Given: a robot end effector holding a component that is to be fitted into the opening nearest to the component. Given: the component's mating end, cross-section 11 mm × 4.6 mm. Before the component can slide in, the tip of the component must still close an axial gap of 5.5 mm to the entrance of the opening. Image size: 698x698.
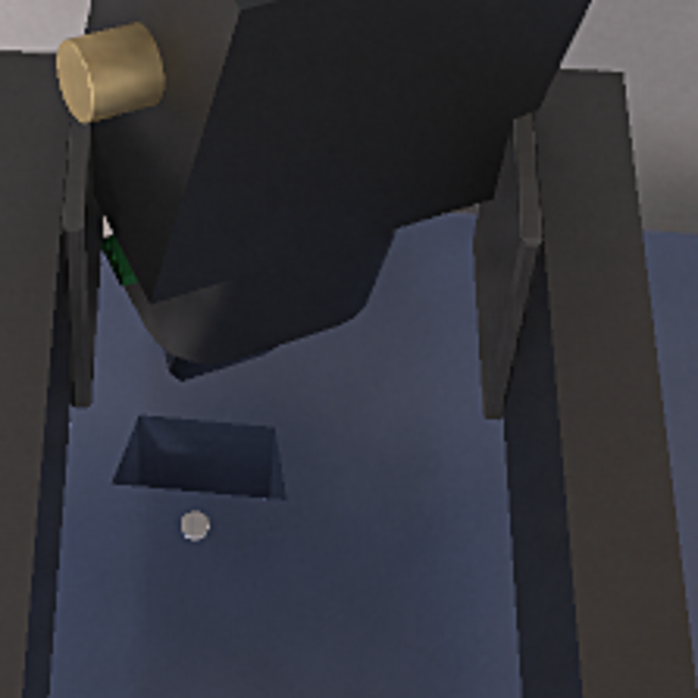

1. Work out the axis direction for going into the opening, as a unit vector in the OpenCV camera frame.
[-0.03, 0.63, 0.78]
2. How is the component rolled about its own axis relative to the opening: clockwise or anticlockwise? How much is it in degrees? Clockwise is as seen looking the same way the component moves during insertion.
Anticlockwise, 31°
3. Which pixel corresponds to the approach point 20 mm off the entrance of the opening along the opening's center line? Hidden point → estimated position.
(207, 301)
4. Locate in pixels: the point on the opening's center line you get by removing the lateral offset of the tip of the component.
(204, 416)
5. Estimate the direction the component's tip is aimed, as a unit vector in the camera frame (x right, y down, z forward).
[-0.20, 0.61, 0.77]
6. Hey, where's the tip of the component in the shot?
(214, 352)
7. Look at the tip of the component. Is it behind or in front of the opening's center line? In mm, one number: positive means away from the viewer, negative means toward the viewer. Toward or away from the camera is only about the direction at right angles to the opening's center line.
5.4
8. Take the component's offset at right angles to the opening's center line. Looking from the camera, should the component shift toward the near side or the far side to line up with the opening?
Near side
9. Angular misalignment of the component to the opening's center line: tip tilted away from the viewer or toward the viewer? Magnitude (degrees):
0°
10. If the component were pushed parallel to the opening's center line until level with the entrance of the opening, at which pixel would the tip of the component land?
(213, 393)
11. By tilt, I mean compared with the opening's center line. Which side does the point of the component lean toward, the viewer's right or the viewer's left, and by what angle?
The viewer's left, 10°
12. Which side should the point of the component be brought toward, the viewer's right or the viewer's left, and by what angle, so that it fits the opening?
The viewer's right, 10°
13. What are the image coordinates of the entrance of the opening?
(203, 456)
